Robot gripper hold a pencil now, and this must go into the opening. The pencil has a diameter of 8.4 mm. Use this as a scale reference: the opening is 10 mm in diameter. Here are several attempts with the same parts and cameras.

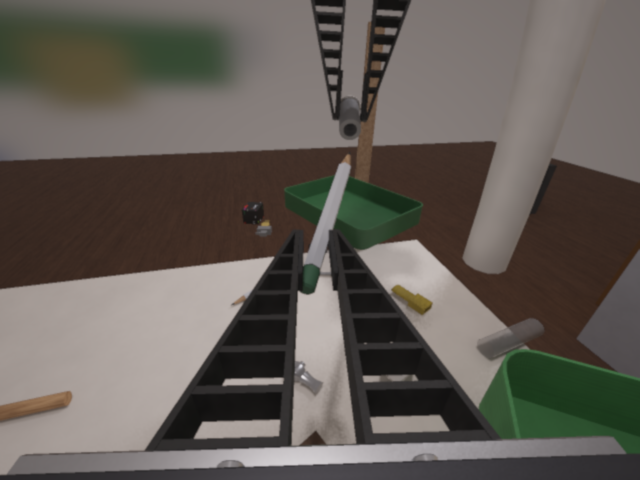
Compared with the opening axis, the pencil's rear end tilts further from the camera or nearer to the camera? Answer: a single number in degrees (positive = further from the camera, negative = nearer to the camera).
-3

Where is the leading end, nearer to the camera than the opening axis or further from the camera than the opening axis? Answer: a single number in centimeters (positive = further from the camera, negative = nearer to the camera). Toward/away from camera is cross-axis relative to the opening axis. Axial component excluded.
0.51

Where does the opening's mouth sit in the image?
[350, 130]

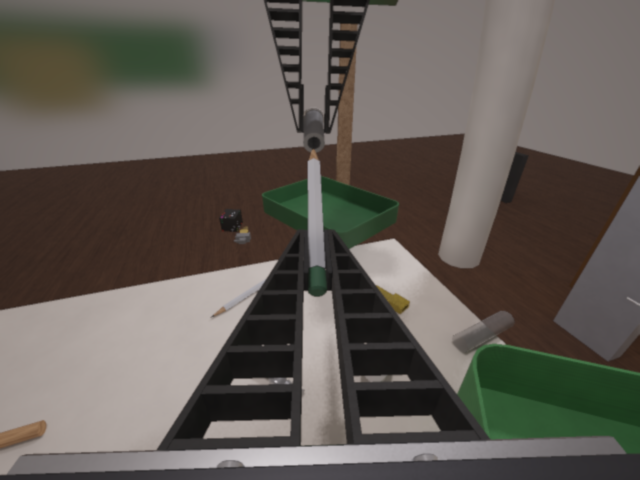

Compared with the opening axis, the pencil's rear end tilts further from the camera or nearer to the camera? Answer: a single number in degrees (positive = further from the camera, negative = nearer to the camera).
0

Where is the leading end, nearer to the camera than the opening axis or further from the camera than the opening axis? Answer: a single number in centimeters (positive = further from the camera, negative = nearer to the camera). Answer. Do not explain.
-0.50

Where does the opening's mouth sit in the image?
[314, 143]
